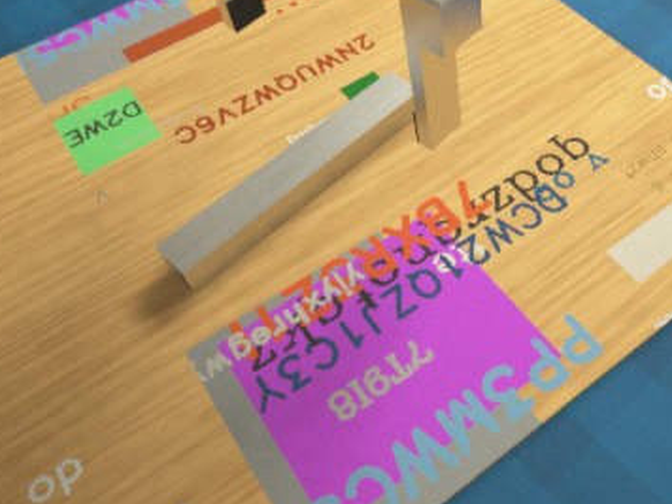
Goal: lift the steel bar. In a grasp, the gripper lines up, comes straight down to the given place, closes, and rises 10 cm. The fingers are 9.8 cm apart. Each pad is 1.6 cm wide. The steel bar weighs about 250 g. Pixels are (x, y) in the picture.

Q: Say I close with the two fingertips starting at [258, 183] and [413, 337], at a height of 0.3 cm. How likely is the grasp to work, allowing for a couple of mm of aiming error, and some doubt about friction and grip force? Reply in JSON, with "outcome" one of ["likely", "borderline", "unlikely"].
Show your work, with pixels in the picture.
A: Way in: clear.
The fingers overlap it by 1.2 cm from their tips.
Width at the pads: 2.6 cm
Once gripped, the pads press on it head-on.
Weight: about 250 g
Center of mass: [300, 173], 1.4 cm horizontally from the middle of where it's gripped
The pads can hold that.
Answer: {"outcome": "likely"}
